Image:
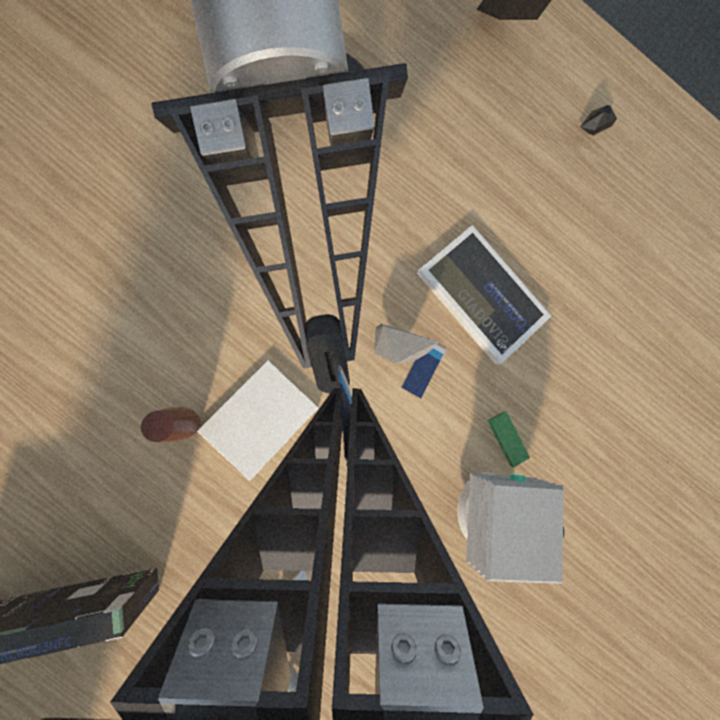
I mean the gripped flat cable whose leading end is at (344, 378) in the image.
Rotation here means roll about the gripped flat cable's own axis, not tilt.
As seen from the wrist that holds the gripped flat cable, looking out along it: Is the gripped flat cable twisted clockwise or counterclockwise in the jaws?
counterclockwise
